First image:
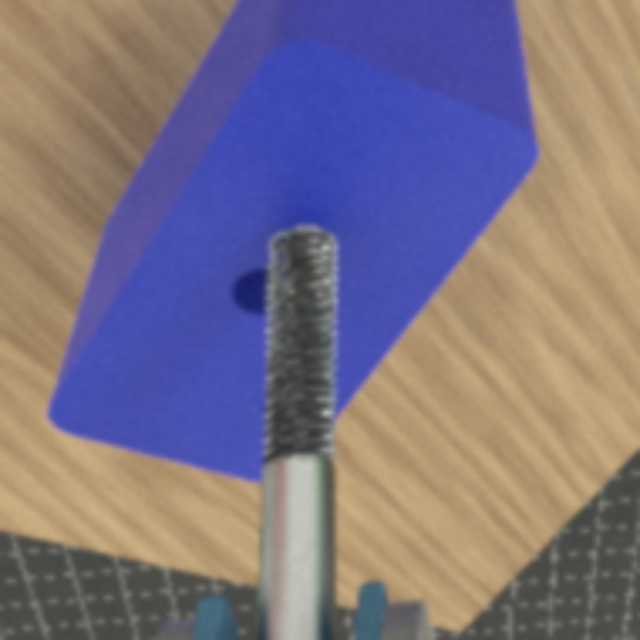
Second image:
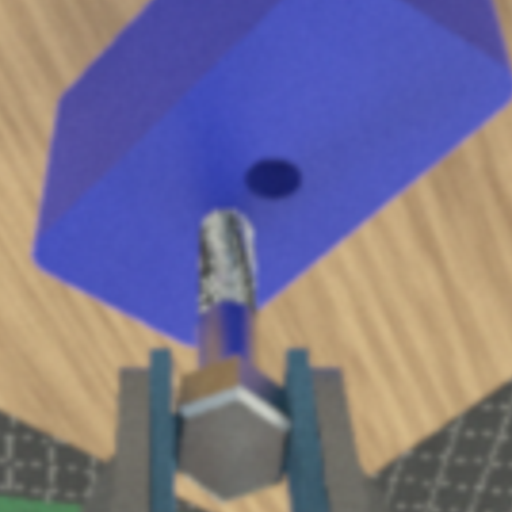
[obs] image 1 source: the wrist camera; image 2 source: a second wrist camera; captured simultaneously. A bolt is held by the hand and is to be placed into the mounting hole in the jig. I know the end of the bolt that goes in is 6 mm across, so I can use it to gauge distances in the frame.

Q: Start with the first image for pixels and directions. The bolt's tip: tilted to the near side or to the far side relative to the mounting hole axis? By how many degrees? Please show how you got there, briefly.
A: If it were straight, the bolt would be seen about 46° from end-on
It's seen about 67° from end-on
Its tail end leans 67 - 46 = 21° to the far side, so its tip points to the near side
Answer: near side, 21°
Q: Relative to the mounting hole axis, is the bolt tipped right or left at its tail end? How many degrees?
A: right, 5°
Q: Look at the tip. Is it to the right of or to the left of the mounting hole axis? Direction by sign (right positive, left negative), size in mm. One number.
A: 2.9
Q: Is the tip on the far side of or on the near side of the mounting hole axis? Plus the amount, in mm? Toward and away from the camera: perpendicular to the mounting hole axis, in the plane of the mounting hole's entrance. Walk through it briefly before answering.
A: The first image: tip at [303, 238], mounting hole at [264, 292]
The second image: tip at [225, 233], mounting hole at [273, 179]
Let g be the gap along the axis, d the offset away from the first image's camera, and s the offset to the right in the first image
s ≈ 2.9 mm
In the first image it looks -4.8 mm out along the axis: 0.75 g + 0.66 d - 0.01 s = -4.8
In the second image it looks 5.7 mm out along the axis: 0.72 g - 0.66 d - 0.23 s = 5.7
Solving: g = 1.1 mm, d = -8.5 mm
Answer: near side, 8.5 mm
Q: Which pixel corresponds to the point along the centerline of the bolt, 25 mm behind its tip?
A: [298, 547]
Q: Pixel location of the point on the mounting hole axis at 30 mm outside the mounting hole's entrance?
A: [220, 618]
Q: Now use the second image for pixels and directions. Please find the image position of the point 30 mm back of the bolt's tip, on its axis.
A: [229, 394]
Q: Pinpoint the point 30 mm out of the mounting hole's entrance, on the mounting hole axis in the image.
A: [282, 433]
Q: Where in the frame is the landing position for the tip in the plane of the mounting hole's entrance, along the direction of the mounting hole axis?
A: [225, 225]
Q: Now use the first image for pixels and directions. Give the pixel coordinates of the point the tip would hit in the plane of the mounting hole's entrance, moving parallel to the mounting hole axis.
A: [304, 229]
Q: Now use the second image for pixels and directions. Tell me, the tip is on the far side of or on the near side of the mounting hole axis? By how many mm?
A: far side, 7.2 mm
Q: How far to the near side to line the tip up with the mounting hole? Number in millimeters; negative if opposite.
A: 7.2
